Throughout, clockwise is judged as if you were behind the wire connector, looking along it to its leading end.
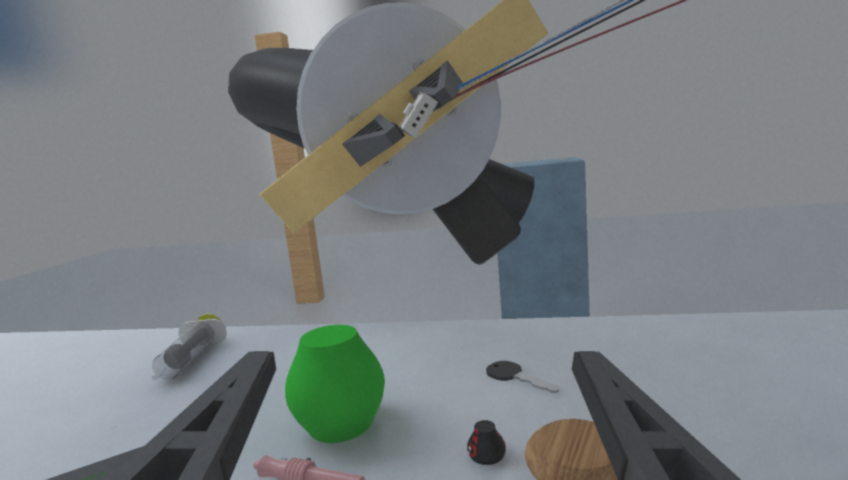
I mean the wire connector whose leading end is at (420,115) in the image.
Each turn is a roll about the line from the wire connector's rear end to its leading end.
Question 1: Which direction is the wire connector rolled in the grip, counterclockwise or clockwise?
clockwise
